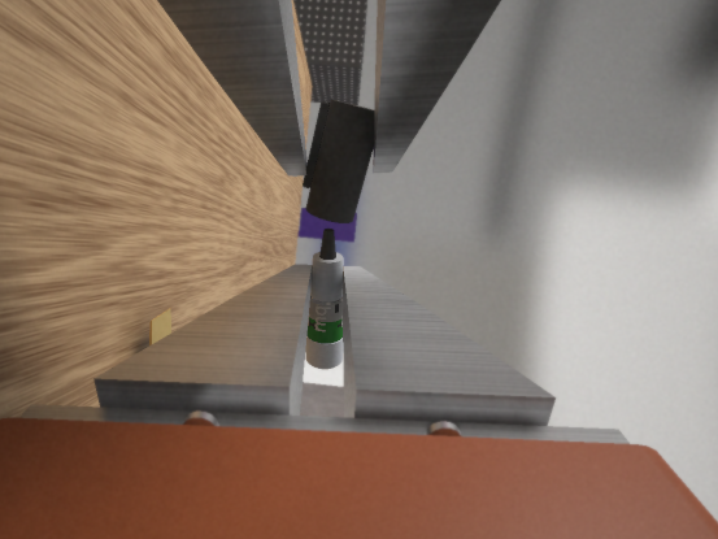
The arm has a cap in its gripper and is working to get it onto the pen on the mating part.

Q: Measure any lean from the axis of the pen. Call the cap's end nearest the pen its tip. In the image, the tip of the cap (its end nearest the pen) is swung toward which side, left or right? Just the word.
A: left
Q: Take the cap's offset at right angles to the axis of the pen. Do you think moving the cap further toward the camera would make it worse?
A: No
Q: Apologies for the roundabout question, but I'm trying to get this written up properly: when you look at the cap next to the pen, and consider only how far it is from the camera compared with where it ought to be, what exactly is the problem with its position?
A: It's too far from the camera
